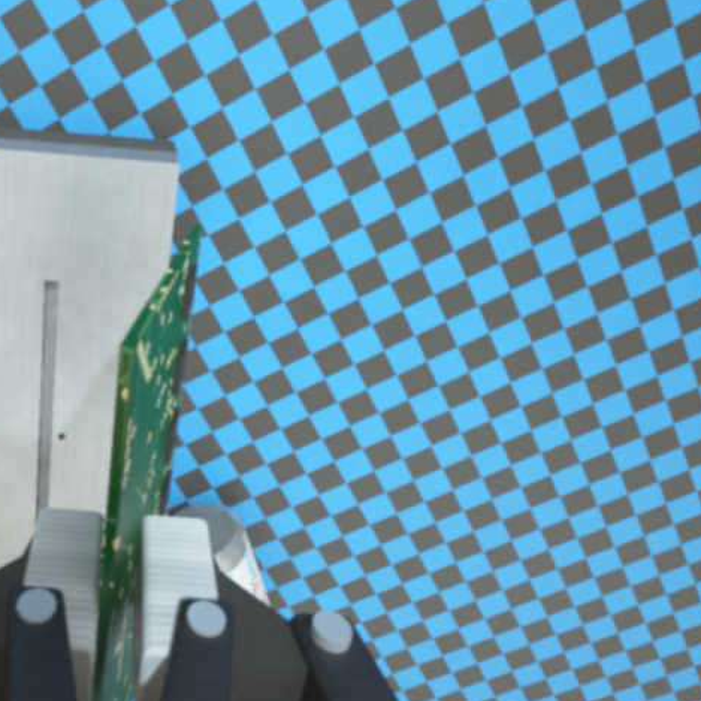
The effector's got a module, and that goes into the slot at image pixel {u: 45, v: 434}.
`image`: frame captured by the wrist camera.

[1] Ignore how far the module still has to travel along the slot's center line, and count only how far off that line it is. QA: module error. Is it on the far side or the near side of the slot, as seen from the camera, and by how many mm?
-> Near side, 29.7 mm
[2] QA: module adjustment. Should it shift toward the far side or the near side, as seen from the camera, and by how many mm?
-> Far side, 29.7 mm
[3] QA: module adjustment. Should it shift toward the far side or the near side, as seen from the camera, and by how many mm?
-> Far side, 29.7 mm
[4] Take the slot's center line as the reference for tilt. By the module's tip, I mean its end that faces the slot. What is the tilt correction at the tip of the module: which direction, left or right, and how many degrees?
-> Left, 13°
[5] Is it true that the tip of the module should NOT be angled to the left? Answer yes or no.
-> no
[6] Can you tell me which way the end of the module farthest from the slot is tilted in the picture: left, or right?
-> Left
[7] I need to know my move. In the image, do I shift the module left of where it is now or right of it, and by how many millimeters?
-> Left of it, 30.4 mm
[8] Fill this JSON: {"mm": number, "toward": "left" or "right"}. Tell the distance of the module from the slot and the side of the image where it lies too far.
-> {"mm": 30.4, "toward": "right"}
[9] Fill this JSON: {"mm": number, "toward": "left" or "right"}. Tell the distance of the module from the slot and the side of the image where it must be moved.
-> {"mm": 30.4, "toward": "left"}
